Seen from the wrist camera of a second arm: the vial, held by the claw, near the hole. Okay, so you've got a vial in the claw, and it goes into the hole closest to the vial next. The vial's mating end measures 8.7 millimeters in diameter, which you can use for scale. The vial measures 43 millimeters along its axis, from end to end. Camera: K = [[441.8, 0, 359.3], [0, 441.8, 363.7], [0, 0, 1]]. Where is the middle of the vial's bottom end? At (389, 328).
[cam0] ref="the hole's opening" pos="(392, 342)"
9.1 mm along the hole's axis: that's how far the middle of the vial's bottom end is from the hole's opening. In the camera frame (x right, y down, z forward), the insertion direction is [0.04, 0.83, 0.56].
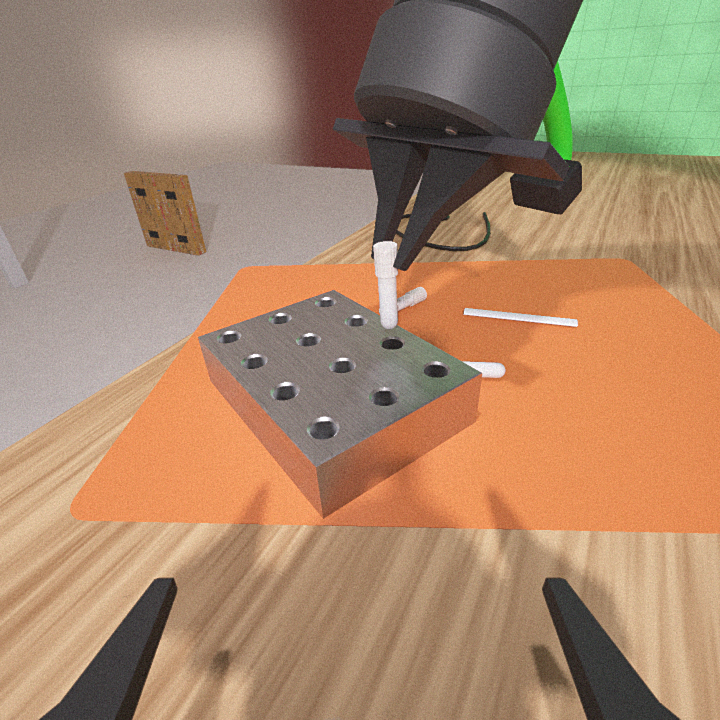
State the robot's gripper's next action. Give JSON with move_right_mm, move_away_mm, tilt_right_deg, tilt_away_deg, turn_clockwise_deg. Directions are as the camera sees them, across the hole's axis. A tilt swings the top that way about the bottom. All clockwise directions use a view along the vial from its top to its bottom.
{"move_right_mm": 1.4, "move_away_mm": 0.3, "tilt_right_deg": 2, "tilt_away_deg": 0, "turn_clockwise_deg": 0}
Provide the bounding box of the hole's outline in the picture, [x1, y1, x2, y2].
[381, 337, 403, 348]
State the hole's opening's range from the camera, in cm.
23.2 cm
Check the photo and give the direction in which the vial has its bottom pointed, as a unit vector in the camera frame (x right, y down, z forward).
[0.08, 0.83, 0.56]
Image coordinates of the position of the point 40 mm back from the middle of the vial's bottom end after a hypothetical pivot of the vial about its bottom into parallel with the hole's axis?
(389, 252)
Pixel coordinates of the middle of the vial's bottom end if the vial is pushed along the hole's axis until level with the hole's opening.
(389, 343)
